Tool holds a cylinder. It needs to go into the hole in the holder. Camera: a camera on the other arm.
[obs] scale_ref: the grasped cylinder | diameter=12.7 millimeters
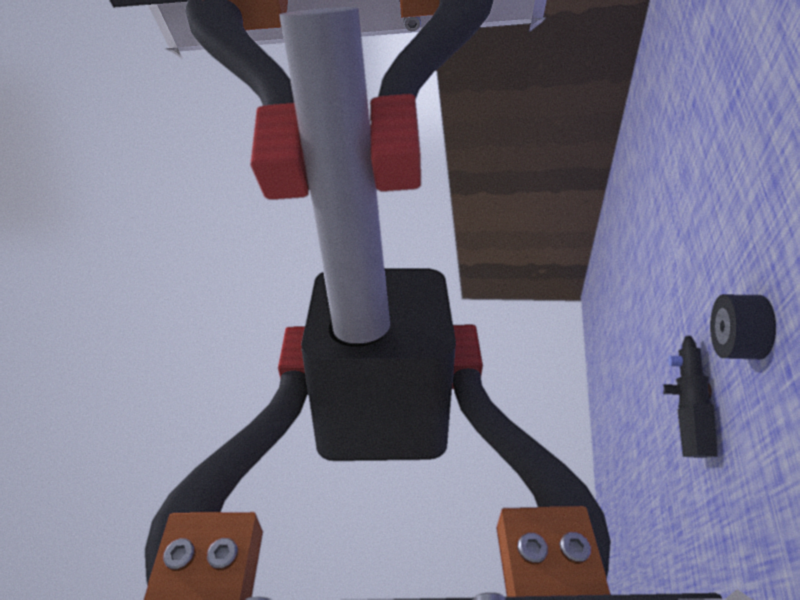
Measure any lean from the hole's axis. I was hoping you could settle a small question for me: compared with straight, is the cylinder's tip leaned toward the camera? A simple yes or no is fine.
Yes

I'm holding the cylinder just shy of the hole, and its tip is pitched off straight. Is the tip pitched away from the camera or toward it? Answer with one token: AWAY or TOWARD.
TOWARD

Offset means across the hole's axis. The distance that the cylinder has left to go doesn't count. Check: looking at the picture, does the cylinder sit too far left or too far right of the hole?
Too far right

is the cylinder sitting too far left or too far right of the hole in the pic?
too far right

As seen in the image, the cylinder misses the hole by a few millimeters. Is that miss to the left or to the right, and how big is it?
To the right, 1.0 mm

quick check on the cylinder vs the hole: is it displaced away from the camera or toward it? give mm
toward the camera, 1.9 mm

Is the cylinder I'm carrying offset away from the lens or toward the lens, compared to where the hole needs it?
It's offset toward the lens.

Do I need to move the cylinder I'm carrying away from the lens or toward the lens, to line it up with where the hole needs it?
I need to move it away from the lens.

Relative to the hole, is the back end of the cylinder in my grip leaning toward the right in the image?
No

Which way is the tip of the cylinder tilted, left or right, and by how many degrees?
Right, 4 degrees
